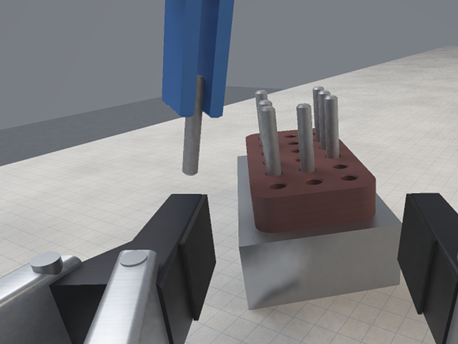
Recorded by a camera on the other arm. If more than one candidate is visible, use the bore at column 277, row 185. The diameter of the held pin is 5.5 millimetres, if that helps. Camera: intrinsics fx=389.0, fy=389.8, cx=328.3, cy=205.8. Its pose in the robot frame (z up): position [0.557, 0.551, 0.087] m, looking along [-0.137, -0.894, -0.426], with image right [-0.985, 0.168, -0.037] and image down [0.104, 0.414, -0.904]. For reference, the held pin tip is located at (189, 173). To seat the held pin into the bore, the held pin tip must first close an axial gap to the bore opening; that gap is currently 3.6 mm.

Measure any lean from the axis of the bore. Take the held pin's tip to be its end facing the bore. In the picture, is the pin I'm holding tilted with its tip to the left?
Yes

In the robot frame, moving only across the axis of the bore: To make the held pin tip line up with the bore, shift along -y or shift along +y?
+y

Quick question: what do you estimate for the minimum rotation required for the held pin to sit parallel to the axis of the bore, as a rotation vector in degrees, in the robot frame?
[3, 14, 0]

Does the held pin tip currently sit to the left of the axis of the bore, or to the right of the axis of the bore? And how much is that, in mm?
30 mm left

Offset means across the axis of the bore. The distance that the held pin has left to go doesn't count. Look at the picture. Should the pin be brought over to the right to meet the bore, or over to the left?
right

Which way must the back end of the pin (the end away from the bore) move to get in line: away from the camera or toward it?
Away from the camera

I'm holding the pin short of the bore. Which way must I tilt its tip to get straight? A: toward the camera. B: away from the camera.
A

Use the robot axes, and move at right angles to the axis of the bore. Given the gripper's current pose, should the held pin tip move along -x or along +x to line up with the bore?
-x

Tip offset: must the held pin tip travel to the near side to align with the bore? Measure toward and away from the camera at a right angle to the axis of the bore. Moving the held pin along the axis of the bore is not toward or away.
yes

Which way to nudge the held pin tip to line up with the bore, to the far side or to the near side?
near side

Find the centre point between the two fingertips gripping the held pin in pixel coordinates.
(191, 111)

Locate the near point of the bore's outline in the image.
(278, 188)

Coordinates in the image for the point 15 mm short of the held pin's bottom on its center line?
(192, 134)

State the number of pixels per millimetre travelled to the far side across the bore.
1.1

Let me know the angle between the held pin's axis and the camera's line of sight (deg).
66

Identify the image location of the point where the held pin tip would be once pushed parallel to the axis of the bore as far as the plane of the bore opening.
(191, 182)
